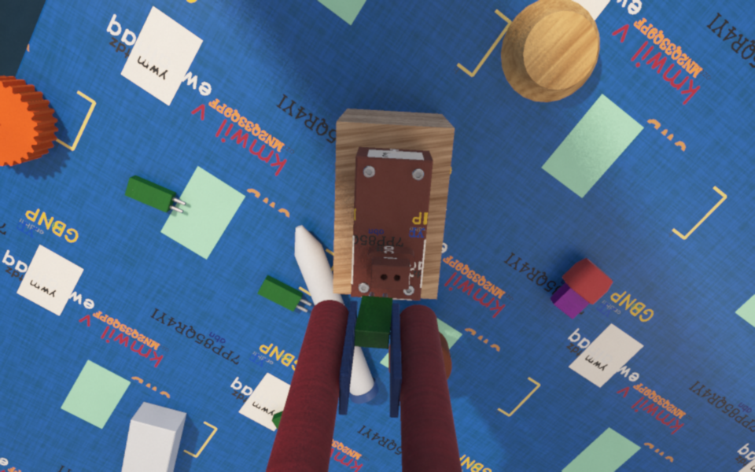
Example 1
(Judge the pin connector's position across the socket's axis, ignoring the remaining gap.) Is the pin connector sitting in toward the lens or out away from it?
out
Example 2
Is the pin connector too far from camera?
Yes
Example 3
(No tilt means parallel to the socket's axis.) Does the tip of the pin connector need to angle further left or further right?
Further left
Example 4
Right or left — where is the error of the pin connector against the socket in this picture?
Left
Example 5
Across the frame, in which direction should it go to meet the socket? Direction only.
right
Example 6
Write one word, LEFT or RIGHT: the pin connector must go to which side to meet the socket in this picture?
RIGHT
